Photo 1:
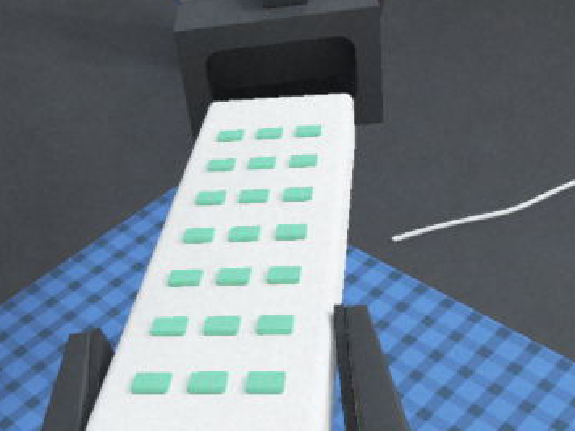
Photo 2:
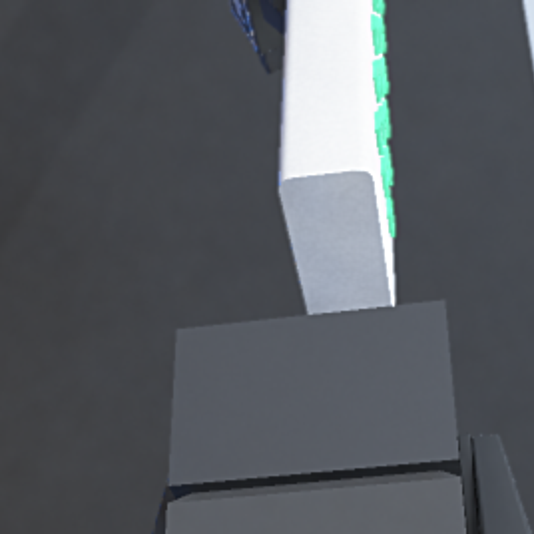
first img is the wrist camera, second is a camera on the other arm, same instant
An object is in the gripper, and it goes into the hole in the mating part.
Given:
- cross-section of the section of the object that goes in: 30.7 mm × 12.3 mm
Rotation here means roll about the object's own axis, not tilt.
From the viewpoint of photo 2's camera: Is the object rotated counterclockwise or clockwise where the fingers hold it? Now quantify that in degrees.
0°
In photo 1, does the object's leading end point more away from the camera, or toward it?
away
